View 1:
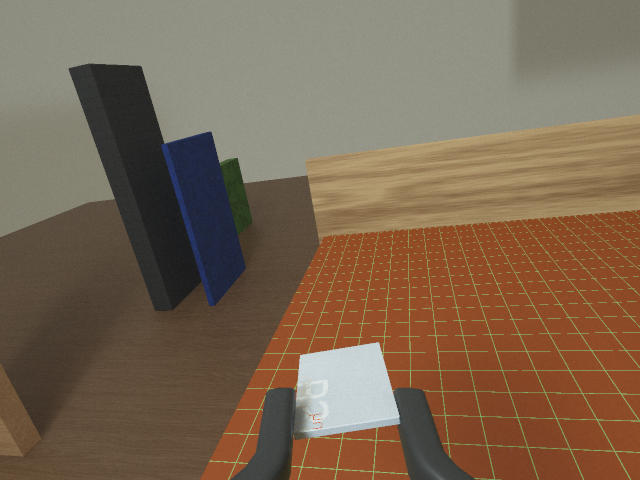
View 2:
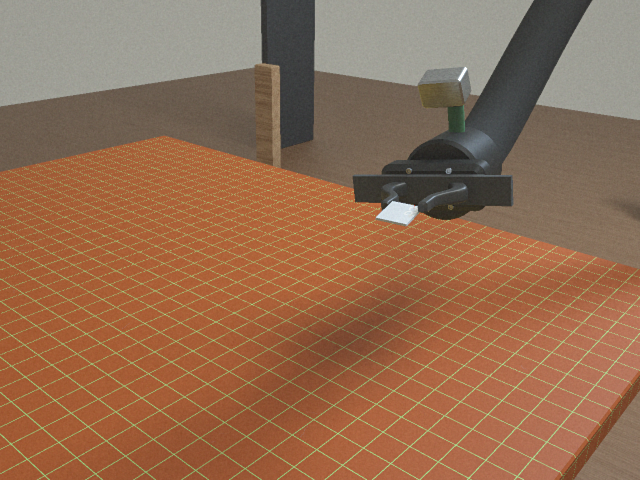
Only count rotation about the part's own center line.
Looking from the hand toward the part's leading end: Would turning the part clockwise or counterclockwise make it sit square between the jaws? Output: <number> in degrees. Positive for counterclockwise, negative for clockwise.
-10
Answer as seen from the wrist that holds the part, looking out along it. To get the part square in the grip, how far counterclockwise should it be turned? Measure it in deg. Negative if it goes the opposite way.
-10
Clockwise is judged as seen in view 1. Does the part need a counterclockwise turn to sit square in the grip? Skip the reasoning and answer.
No
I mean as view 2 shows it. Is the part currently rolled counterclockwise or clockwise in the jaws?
Clockwise
